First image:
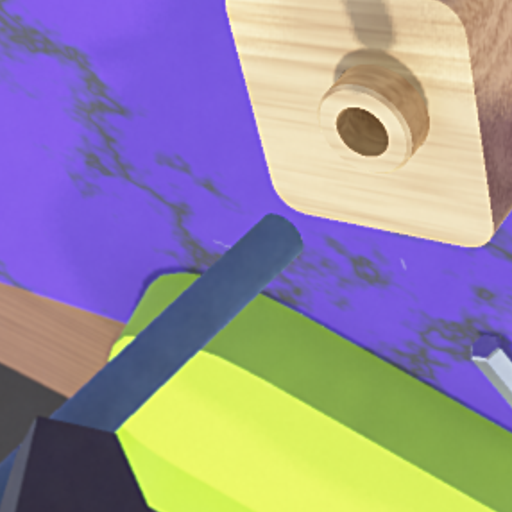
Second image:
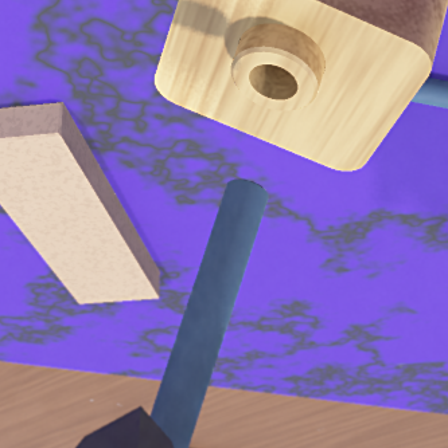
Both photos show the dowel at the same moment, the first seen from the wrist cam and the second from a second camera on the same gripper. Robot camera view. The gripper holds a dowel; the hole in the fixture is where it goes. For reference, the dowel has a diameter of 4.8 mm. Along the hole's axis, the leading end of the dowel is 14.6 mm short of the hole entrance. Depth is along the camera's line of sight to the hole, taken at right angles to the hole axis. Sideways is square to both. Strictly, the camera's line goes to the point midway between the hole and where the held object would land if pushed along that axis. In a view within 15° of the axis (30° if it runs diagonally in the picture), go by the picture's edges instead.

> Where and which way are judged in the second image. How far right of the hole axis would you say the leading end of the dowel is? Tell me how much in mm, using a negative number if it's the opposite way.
+1
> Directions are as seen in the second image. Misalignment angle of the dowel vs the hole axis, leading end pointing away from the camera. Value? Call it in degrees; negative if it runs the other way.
-7
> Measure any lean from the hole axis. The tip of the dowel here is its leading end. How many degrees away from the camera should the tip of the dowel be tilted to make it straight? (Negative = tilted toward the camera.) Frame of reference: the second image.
7°
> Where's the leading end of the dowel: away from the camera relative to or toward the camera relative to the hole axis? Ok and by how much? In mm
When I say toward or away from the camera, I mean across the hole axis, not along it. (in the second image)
0 mm
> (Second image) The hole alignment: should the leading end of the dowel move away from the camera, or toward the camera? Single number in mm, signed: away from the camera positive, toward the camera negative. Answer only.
0
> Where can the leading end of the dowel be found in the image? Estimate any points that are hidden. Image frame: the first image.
[284, 233]
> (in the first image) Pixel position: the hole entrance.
[362, 132]
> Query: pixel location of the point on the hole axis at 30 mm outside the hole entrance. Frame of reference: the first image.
[188, 332]
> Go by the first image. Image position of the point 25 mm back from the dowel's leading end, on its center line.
[101, 407]
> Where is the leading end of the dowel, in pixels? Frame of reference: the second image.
[248, 189]
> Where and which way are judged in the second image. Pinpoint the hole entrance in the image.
[273, 82]
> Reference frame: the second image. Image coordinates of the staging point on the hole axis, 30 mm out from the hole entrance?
[200, 304]
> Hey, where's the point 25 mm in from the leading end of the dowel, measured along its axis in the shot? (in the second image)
[179, 399]
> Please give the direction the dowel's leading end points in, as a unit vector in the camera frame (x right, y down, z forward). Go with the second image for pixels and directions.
[0.28, -0.92, 0.26]
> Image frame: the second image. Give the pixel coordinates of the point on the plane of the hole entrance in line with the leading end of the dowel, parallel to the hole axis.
[281, 86]
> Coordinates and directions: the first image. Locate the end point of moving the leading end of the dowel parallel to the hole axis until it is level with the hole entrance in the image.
[363, 141]
